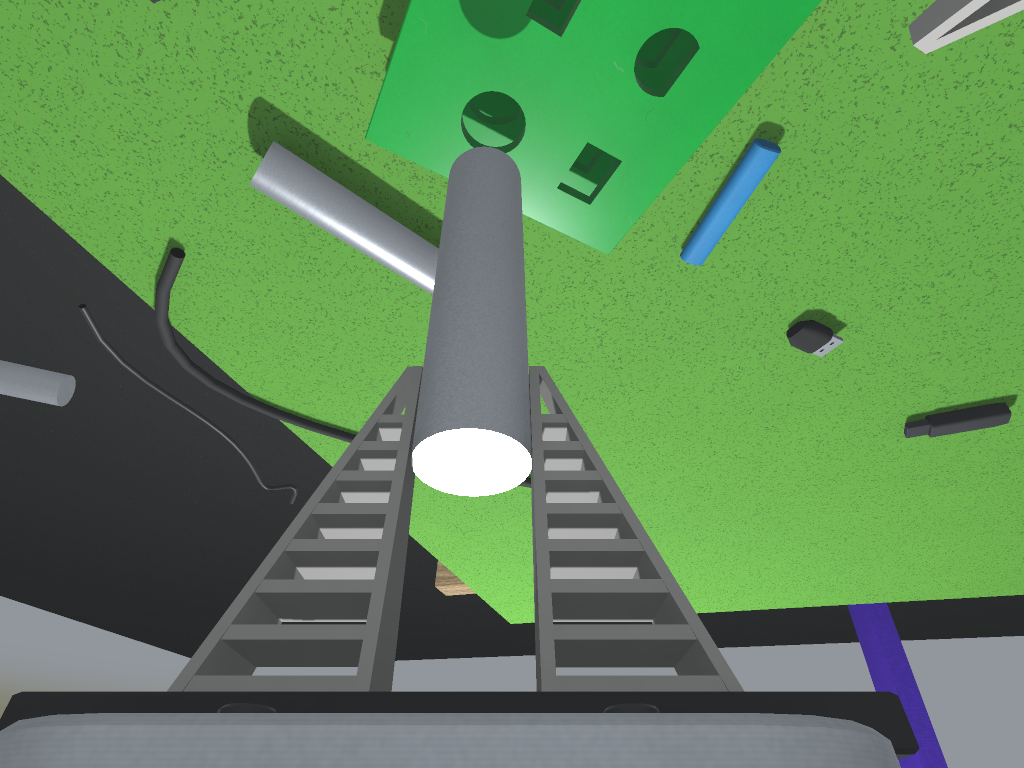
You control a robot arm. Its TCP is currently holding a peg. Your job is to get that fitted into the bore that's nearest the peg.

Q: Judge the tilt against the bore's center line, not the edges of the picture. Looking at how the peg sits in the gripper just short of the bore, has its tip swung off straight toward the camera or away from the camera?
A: Its tip has swung 4° away from the camera.
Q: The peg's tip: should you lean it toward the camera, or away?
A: toward
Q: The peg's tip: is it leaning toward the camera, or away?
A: away
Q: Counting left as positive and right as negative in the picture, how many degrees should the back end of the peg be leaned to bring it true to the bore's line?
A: 2°
